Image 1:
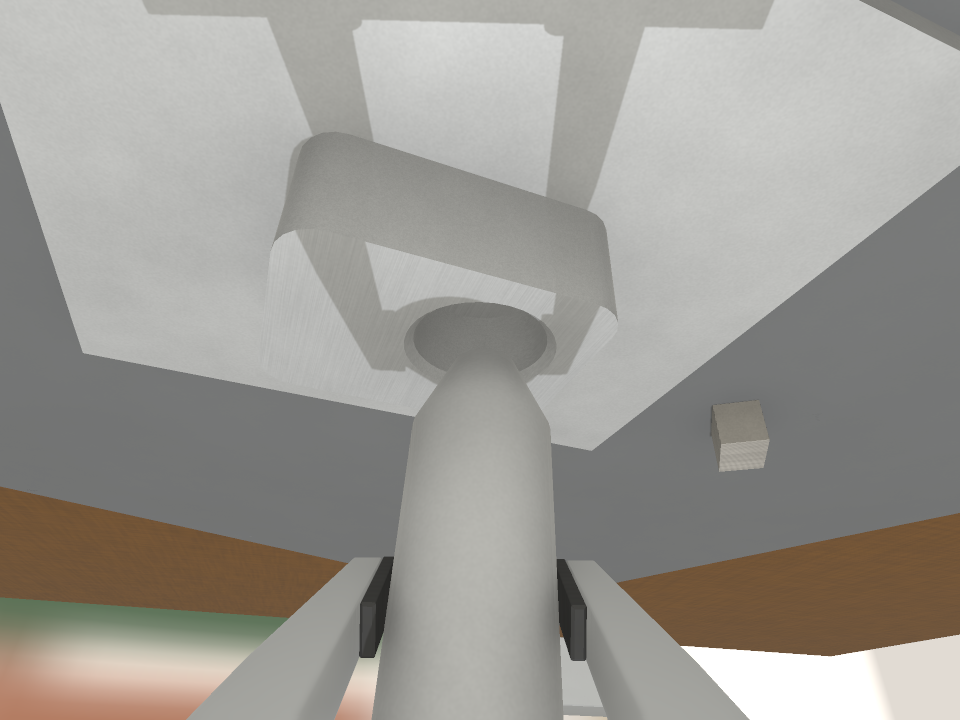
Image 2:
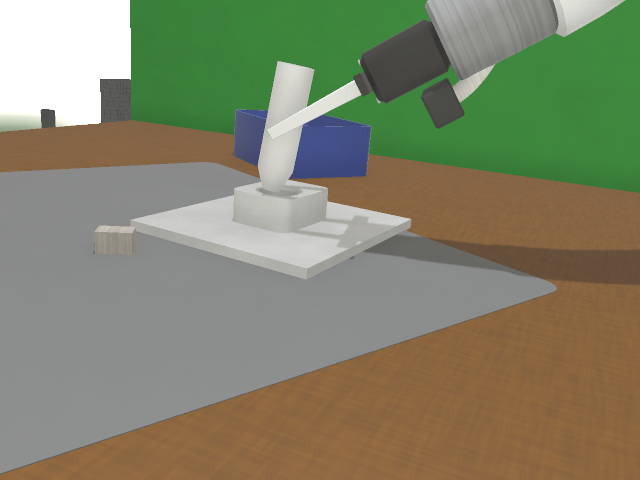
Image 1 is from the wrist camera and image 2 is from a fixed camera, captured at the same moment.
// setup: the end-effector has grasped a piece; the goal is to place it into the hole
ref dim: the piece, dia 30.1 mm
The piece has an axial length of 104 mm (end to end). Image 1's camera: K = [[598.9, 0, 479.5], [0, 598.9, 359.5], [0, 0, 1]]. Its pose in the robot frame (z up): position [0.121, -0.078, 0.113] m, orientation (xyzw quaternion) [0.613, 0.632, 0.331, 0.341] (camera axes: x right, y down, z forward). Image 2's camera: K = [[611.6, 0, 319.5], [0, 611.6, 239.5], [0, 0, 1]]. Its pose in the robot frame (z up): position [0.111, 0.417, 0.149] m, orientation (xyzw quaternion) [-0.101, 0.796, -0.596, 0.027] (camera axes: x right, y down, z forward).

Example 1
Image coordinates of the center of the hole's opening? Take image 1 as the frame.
(480, 349)

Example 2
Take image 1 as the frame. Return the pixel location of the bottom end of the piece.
(484, 370)

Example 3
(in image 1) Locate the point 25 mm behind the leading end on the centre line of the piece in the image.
(479, 460)

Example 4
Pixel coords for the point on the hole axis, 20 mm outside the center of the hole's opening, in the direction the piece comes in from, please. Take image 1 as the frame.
(477, 428)

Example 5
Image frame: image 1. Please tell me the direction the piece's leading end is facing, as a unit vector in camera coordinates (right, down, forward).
[0.04, -0.75, 0.66]

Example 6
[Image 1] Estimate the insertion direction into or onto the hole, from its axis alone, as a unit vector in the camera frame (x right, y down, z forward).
[0.02, -0.84, 0.55]

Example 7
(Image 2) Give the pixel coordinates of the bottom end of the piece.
(271, 189)

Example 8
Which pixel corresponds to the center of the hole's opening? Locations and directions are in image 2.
(279, 191)

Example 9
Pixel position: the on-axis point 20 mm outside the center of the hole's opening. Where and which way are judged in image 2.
(280, 168)

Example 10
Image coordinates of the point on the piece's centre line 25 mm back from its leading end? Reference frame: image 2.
(276, 160)

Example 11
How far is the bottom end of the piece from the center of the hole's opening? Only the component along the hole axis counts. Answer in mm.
1.2 mm

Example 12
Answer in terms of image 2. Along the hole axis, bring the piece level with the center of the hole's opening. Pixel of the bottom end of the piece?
(271, 190)

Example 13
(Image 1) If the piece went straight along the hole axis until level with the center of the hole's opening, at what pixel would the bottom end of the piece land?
(484, 365)

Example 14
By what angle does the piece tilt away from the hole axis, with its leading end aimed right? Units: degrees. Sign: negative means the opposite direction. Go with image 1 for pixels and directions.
+1

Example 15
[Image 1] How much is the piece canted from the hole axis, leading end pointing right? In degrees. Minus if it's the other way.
+1

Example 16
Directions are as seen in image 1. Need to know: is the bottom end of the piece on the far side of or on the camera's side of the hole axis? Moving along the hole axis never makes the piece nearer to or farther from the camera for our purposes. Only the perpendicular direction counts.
Far side

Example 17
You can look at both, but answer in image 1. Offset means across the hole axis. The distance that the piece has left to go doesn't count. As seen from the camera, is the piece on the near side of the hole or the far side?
far

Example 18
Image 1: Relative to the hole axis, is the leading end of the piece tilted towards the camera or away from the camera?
Away

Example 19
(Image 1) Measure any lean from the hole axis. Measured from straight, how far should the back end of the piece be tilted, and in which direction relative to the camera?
8°, away from the camera

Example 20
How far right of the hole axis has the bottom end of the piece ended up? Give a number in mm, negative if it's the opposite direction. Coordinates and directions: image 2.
-6.8

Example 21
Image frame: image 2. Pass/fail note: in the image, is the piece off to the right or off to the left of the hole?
Off to the left
